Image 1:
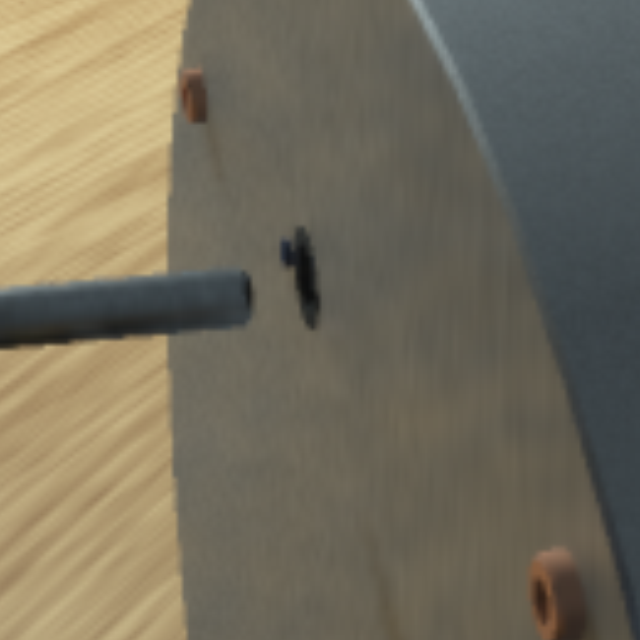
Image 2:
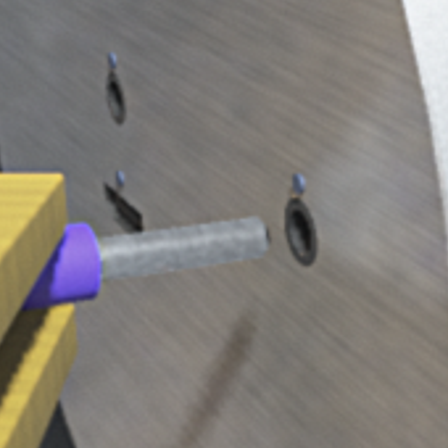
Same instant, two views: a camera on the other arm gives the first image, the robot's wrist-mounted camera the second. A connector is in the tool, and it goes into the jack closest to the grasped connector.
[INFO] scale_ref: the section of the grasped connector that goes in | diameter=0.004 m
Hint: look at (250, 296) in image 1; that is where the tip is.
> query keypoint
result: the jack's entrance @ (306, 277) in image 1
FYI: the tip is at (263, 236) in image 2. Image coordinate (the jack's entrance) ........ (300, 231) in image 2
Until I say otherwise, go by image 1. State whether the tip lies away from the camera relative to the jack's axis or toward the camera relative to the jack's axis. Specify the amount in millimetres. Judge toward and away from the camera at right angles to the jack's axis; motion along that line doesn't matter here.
away, 0.3 mm
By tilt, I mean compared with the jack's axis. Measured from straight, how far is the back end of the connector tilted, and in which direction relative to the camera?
4°, away from the camera
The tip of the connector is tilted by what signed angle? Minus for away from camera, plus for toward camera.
+4°
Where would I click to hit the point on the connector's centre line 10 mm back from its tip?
(95, 310)
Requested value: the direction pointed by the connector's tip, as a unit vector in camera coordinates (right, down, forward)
[0.96, -0.08, 0.28]
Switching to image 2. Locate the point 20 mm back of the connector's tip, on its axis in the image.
(65, 265)
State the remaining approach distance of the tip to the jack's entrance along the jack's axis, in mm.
3.8 mm
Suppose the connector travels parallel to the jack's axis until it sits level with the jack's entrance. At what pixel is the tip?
(297, 229)
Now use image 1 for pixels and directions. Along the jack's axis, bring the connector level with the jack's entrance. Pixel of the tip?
(306, 289)
